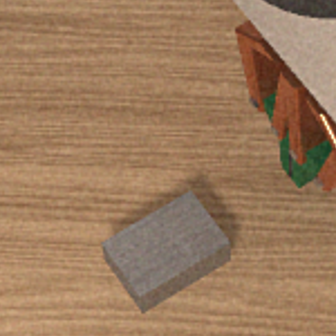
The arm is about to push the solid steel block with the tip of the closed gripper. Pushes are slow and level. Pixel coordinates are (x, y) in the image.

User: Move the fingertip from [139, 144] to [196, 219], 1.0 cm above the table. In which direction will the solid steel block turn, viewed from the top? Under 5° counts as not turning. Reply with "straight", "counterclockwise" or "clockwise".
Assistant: clockwise

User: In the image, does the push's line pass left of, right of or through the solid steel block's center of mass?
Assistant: Right of it

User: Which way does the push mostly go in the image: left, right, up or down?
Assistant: down
